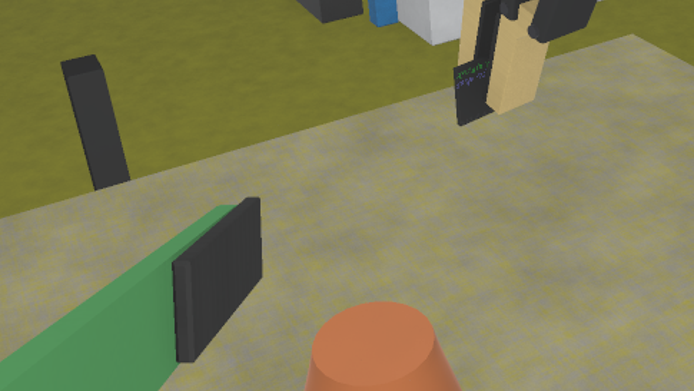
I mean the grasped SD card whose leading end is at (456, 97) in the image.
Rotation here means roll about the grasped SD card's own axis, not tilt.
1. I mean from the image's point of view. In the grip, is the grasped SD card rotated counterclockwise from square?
yes
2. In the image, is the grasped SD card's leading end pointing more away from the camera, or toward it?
toward
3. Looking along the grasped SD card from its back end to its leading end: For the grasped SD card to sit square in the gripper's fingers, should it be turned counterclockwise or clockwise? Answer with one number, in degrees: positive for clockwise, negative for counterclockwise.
-15.9
